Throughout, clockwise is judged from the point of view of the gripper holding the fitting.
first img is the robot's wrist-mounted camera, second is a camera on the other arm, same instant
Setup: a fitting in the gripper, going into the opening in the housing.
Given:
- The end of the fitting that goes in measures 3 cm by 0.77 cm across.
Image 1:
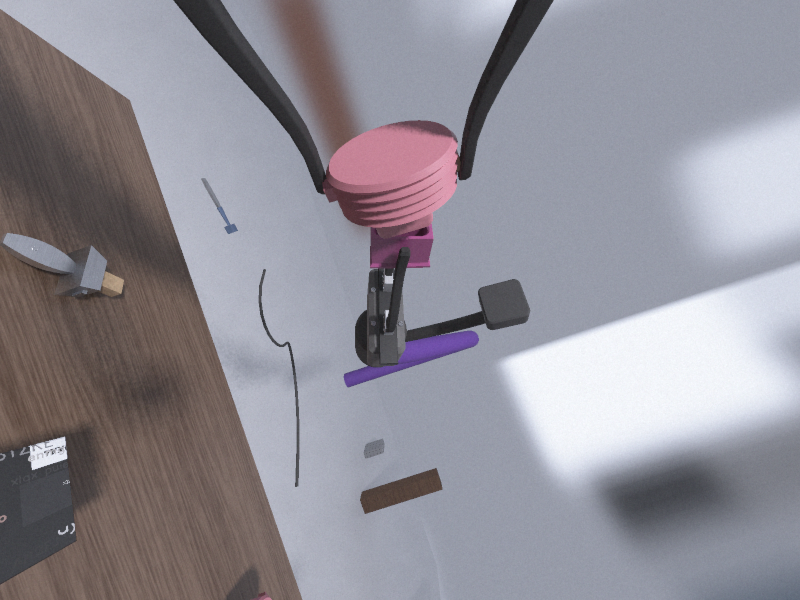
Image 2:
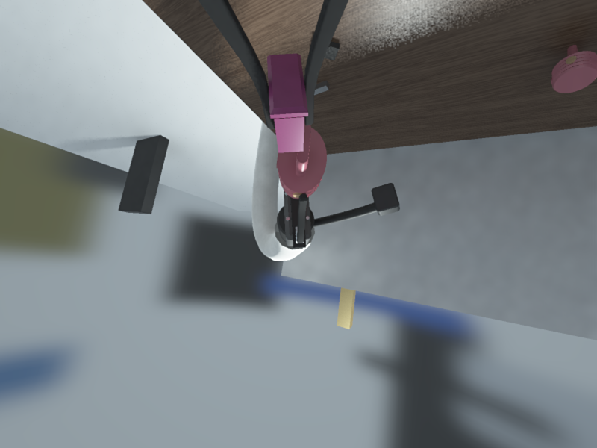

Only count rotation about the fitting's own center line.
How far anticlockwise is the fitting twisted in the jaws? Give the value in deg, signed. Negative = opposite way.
9.0
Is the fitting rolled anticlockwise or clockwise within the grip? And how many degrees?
anticlockwise, 9.0°
